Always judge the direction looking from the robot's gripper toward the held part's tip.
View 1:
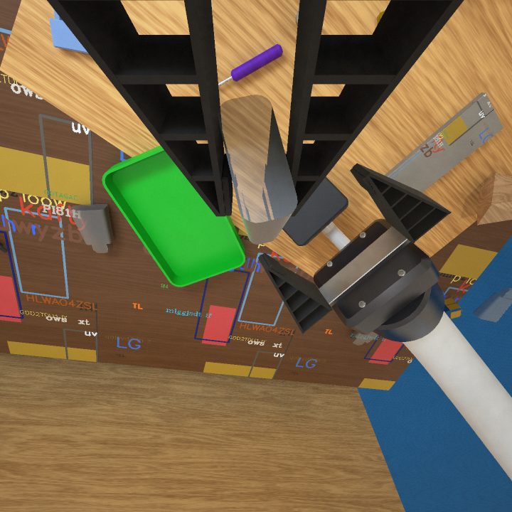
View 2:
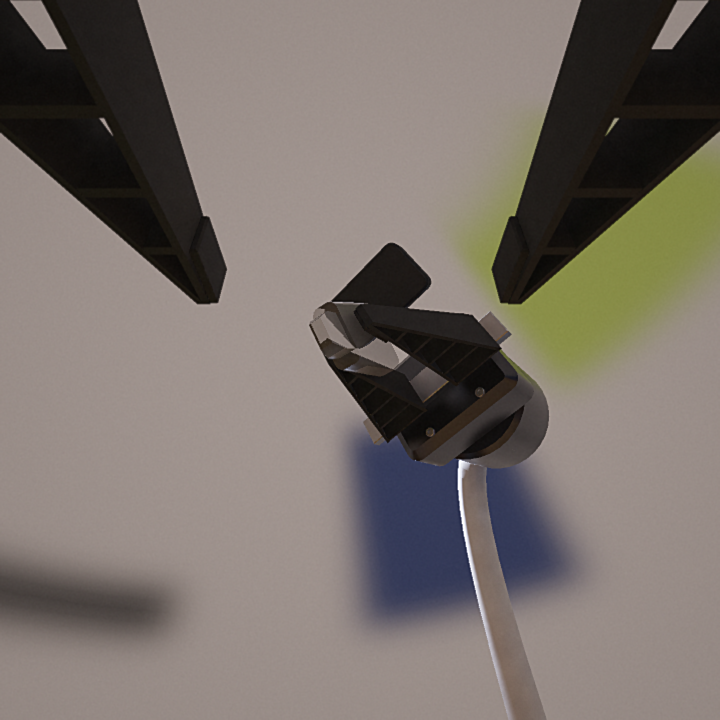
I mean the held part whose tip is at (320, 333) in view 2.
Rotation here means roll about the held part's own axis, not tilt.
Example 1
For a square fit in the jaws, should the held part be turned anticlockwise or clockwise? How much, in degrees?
clockwise, 13 degrees
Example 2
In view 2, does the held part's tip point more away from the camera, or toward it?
toward
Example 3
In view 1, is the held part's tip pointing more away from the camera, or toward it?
away
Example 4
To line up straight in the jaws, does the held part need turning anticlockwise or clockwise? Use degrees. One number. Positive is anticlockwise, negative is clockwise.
-13
